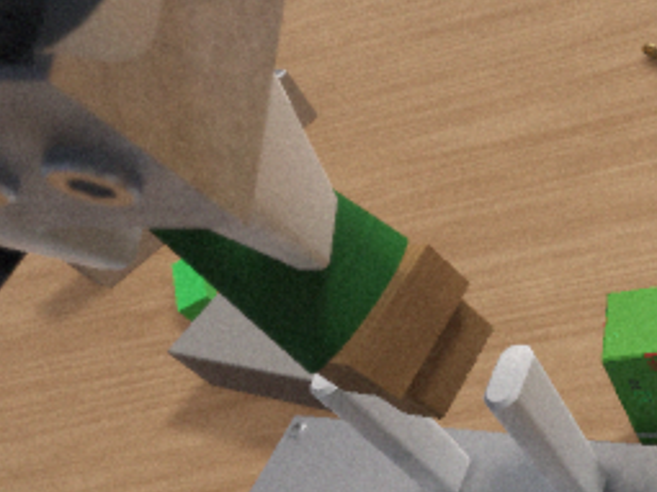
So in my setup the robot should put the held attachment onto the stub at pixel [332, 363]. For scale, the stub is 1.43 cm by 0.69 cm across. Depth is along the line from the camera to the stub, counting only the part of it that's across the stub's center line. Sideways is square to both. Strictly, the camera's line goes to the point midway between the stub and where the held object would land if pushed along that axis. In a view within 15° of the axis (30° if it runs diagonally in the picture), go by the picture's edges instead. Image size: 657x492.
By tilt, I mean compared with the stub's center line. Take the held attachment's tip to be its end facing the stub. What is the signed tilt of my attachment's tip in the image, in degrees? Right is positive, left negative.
11°
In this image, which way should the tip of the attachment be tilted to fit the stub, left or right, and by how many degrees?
Left, 11 degrees
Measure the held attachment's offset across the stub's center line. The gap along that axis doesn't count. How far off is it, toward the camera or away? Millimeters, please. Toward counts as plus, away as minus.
+25.0 mm
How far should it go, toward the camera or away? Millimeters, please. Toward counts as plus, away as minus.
-25.0 mm
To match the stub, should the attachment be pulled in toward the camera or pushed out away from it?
Pushed out
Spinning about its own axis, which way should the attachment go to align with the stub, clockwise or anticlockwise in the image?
It should go anticlockwise.
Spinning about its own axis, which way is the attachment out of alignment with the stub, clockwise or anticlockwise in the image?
It's out clockwise.
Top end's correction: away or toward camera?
toward
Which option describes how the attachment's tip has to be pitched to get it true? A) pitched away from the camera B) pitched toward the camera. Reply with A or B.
A
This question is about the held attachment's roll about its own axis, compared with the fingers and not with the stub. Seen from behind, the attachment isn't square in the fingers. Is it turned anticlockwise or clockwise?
clockwise
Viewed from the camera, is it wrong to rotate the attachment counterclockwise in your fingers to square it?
No
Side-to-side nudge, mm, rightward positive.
-14.6 mm
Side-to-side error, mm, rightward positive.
14.6 mm
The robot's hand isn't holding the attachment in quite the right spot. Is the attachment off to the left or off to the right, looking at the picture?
It's off to the right.
